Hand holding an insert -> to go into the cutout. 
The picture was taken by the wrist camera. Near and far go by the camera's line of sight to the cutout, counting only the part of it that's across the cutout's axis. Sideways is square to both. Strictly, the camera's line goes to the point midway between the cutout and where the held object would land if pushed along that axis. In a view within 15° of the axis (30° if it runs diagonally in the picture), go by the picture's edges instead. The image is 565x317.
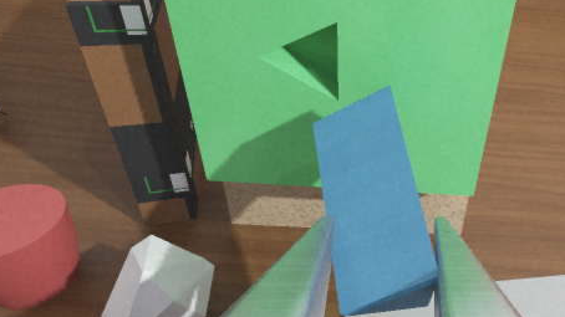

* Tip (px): (364, 113)
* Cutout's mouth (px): (311, 61)
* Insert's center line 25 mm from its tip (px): (380, 188)
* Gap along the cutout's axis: 12.1 mm
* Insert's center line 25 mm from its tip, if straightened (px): (354, 168)
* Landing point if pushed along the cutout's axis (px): (367, 92)
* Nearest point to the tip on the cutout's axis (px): (303, 81)

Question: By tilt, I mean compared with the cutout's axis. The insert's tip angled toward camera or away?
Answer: toward

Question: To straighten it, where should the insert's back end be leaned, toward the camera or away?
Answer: It should be leaned toward the camera.

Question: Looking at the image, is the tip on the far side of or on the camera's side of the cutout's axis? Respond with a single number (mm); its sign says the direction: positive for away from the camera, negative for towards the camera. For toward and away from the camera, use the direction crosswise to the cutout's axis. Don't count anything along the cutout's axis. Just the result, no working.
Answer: 4.9

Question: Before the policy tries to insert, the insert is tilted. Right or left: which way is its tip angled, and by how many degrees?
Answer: Left, 20 degrees

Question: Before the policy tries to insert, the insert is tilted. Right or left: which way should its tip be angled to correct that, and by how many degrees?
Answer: Right, 20 degrees

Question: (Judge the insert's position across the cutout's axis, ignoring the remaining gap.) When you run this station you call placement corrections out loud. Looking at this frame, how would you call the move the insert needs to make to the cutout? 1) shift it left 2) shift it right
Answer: 1

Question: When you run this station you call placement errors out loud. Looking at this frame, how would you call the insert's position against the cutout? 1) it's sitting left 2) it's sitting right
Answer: 2

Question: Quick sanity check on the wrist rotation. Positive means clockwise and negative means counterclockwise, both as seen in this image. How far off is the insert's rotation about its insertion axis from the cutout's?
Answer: -4°
